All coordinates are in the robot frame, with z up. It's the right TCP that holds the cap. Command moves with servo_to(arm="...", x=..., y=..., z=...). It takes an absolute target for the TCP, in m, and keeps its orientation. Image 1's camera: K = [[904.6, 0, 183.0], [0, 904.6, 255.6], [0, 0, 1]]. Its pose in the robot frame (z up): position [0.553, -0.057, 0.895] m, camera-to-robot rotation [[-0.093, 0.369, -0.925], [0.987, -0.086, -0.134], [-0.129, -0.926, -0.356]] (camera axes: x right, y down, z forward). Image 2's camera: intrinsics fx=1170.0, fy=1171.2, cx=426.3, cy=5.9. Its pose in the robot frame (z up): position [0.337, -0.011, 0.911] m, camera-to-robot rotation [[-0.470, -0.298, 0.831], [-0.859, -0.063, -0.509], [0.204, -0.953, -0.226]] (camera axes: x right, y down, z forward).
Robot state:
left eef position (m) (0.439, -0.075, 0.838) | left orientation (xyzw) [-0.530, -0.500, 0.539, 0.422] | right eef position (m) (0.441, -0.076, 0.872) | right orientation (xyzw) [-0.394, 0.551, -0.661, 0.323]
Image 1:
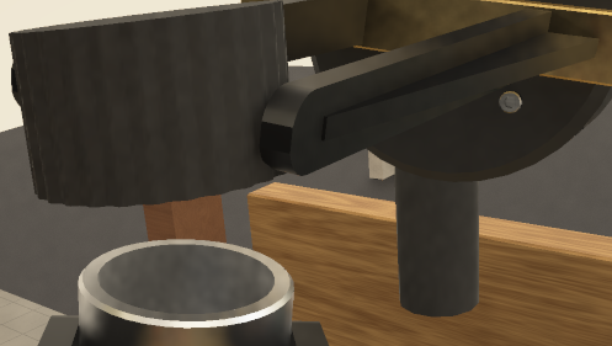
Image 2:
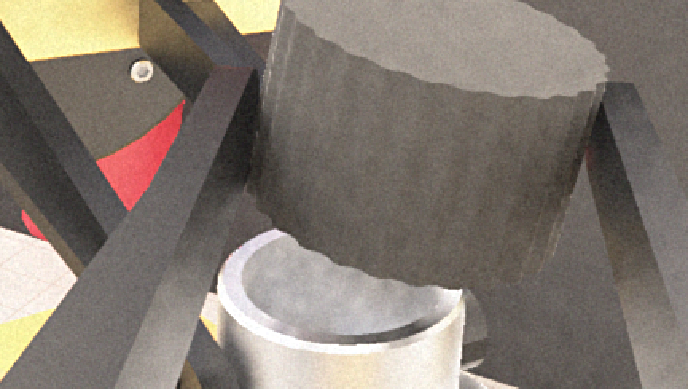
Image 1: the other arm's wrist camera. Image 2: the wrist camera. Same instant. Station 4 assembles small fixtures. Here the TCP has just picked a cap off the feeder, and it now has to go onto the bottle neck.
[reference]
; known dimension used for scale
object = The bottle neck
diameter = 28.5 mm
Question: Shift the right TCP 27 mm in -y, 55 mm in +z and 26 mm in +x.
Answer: servo_to(arm="right", x=0.467, y=-0.103, z=0.927)
